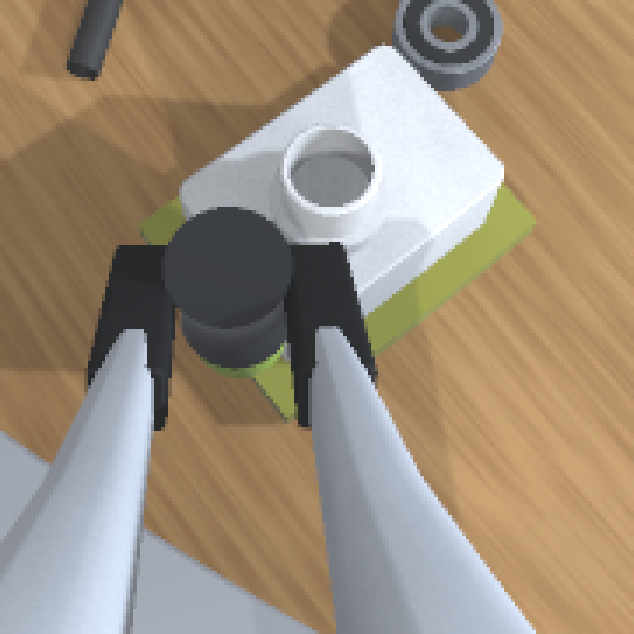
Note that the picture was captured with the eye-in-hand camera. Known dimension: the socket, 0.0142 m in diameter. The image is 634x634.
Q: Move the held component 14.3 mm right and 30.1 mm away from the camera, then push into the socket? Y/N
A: Yes. It's already straight, so go ahead.
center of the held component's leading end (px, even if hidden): (239, 334)
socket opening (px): (331, 167)
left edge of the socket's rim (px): (288, 167)
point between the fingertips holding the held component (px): (230, 270)
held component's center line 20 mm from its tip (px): (233, 300)
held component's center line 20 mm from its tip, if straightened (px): (234, 300)
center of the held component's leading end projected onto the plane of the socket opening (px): (241, 345)
